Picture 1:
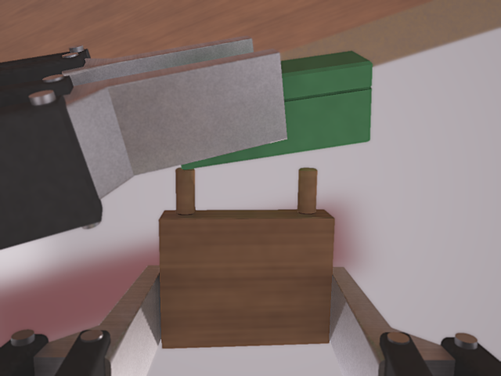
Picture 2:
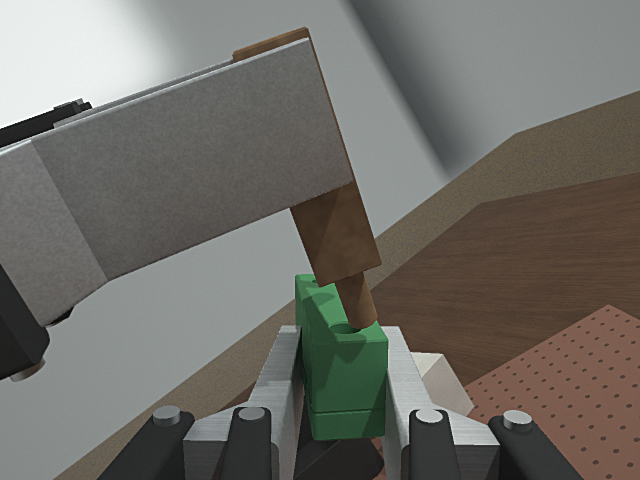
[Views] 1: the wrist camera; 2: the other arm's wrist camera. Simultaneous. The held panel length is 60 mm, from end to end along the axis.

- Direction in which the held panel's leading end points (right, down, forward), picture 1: [0.01, -0.99, -0.16]
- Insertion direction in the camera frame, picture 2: [0.01, 0.98, 0.20]
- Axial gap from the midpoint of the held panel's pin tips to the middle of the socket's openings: 8 mm
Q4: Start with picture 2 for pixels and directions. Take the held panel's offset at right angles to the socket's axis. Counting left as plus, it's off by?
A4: -3 mm
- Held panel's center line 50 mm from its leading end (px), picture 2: (277, 88)
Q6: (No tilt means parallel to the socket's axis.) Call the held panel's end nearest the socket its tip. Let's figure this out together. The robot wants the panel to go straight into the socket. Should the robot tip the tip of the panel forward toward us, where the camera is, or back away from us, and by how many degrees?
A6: Forward toward us, 12 degrees.
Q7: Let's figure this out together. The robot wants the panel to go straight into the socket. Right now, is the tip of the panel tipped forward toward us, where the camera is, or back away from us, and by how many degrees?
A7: Back away from us, 12 degrees.
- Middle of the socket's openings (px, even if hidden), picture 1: (272, 145)
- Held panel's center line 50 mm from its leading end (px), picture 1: (245, 310)
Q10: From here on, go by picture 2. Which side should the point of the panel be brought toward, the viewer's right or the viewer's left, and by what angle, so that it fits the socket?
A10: The viewer's left, 18°
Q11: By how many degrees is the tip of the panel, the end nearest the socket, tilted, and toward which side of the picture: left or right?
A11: 18° to the right
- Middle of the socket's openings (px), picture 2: (333, 300)
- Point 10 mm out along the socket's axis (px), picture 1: (275, 173)
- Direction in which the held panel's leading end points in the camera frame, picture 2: [0.31, 0.87, 0.37]
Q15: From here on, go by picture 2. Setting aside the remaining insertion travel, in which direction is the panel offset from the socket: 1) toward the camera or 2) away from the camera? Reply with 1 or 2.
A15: 1
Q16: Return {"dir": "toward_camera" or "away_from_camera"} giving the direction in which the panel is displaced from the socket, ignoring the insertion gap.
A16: {"dir": "toward_camera"}
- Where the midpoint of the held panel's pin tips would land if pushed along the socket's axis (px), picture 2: (345, 311)
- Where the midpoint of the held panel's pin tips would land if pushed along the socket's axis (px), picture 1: (244, 147)
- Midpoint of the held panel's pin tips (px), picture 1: (247, 168)
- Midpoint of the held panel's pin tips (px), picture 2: (345, 282)
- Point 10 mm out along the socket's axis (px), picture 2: (333, 264)
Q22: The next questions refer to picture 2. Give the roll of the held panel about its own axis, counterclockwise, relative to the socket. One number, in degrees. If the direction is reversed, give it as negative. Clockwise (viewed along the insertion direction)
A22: 1
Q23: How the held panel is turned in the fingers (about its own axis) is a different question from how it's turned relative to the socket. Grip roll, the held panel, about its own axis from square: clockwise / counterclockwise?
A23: Clockwise
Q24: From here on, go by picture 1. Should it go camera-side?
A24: Yes.
